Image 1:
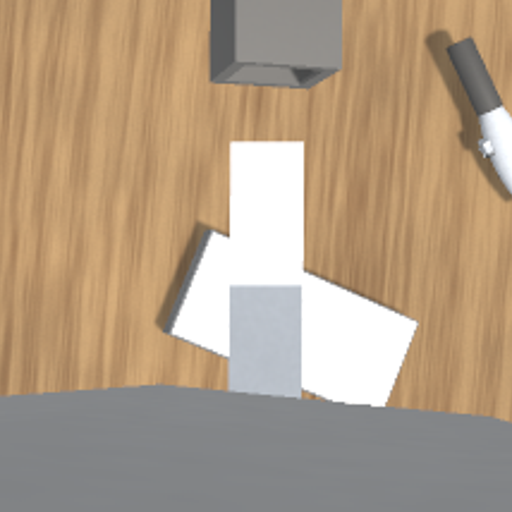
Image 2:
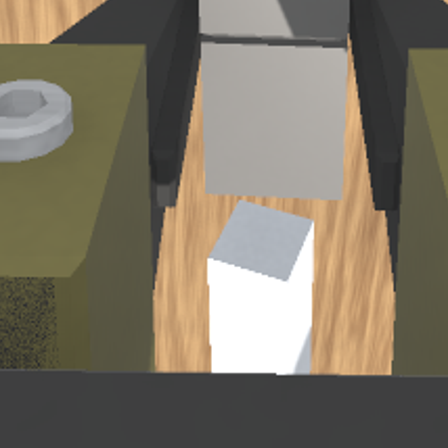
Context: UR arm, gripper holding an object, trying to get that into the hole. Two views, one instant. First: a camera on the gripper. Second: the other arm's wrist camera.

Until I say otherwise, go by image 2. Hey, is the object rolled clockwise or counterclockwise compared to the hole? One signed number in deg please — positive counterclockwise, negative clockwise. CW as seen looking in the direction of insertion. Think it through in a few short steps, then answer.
Across its tip, its midline runs from (224, 227) to (301, 250)
Matched to the hole, that would run from (221, 236) to (303, 240)
So it's rolled about 17° counterclockwise
=> 17
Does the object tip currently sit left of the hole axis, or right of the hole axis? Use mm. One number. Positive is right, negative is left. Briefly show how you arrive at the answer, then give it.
Tip at (262, 238), hole at (277, 149)
Gap along the axis ≈ 9.0 mm
Pushed straight in, it lands at (261, 168)
Its miss has a component of 15.6 px left
Scale that way ≈ 10.35 px/mm
Offset = 15.6 / 10.35 = 1.5 mm
=> -1.5
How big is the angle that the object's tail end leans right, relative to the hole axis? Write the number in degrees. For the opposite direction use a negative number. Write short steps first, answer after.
Tip at (262, 238)
10 mm back along its center line: (262, 311)
If it were straight, that would be at (262, 311)
The difference has a component of 0.0 px left
At about 9.7 px/mm, that's 0.0 / 9.7 = 0.0 mm
Its tail end leans asin(0.0 / 10) = 0° that way
=> 0
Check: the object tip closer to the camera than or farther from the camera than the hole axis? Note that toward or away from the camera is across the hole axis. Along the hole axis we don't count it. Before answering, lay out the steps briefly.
Image 2: tip at (262, 238), hole at (277, 149)
Image 1: tip at (268, 147), hole at (273, 75)
Let g be the gap along the axis, d the offset away from image 2's camera, and s the offset to the right in image 2
s ≈ -1.5 mm
In image 2 it looks 8.4 mm out along the axis: 0.75 g - 0.66 d - 0.01 s = 8.4
In image 1 it looks 8.2 mm out along the axis: 0.98 g + 0.19 d + 0.07 s = 8.2
Solving: g = 9.0 mm, d = -2.5 mm
=> Closer
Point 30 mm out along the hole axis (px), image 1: (271, 331)
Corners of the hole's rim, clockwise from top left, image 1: (228, 80), (247, 65), (320, 71), (298, 85)
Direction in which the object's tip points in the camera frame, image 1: [0.01, -1.00, 0.00]
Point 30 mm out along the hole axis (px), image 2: (276, 363)
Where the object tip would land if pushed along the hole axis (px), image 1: (268, 70)
